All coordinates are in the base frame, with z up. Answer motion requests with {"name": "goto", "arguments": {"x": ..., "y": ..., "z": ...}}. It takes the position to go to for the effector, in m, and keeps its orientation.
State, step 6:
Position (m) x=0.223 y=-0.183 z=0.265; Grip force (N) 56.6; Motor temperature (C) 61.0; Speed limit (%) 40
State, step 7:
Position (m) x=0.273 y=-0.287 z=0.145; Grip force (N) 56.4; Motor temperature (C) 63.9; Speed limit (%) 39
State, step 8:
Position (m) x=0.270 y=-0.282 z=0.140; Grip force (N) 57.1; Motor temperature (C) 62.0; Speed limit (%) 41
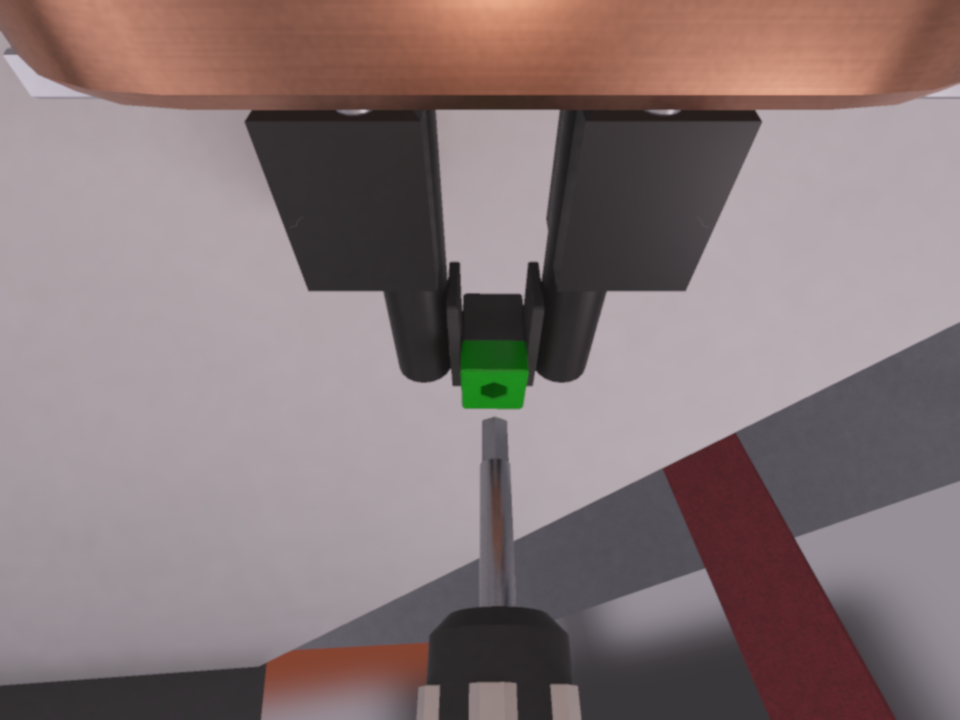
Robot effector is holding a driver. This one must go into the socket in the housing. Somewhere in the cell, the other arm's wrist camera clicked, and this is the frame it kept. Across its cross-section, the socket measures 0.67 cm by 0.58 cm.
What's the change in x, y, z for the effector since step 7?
x=-0.003 y=0.005 z=-0.005
